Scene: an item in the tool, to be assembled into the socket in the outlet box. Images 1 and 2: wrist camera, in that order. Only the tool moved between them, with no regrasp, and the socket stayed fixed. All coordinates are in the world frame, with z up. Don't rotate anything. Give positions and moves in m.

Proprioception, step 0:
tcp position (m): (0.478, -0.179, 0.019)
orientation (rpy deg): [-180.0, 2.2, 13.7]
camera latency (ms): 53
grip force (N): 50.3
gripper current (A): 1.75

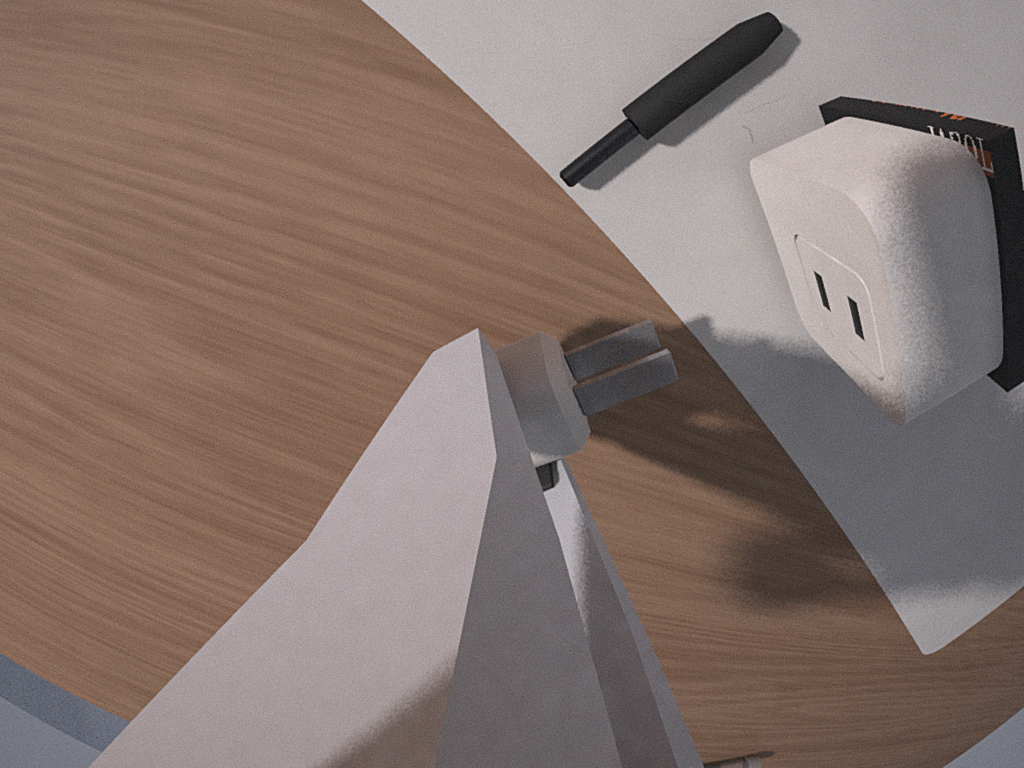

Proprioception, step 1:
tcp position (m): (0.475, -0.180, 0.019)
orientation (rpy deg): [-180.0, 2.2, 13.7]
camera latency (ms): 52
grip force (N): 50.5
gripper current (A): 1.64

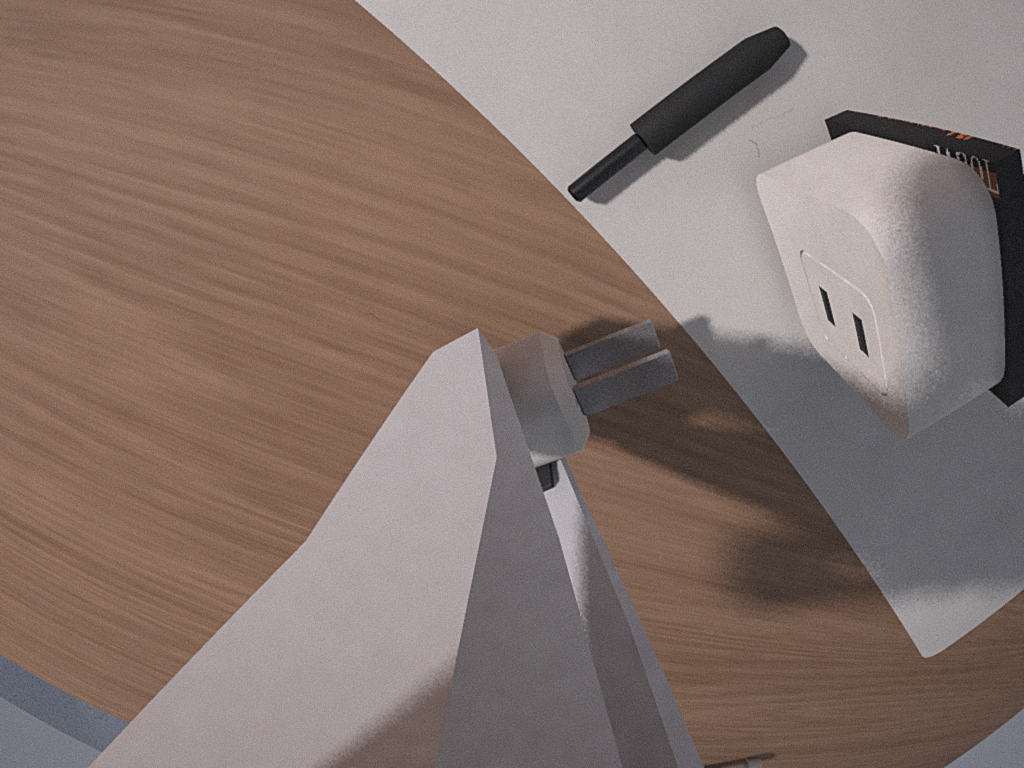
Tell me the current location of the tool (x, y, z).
(0.475, -0.180, 0.019)
